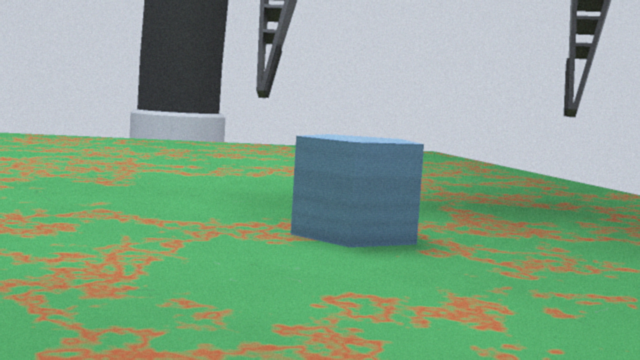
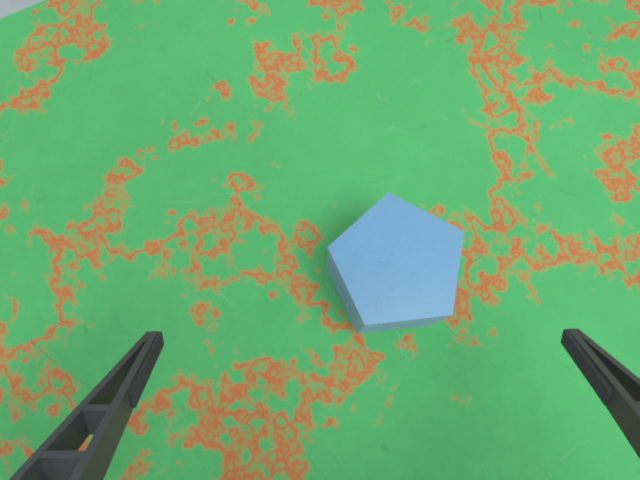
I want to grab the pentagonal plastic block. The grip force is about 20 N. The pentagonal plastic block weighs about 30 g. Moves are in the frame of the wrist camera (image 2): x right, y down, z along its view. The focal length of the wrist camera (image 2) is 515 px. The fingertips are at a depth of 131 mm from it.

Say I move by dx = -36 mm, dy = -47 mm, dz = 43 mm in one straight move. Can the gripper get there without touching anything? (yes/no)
no

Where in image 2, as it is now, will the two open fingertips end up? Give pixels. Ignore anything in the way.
[96, 175] and [395, 173]

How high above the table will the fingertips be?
14 mm

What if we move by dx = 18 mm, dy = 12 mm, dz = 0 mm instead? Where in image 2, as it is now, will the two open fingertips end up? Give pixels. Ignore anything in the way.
[235, 385] and [634, 383]

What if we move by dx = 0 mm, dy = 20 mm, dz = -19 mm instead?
[136, 444] and [603, 442]

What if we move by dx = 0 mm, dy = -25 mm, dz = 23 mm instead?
[186, 239] and [525, 237]

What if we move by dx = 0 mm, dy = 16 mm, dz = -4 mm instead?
[158, 404] and [568, 402]

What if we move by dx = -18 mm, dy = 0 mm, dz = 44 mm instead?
[149, 313] and [446, 311]

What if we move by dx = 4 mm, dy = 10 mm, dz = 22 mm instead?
[199, 358] and [539, 356]
